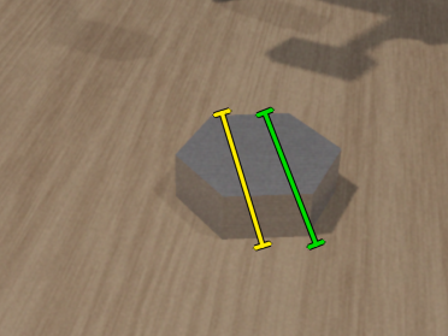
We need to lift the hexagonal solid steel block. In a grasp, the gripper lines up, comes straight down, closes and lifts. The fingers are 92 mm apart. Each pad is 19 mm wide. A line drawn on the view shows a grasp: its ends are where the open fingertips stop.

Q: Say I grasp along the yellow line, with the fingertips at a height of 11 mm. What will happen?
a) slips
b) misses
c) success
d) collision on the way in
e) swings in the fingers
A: c
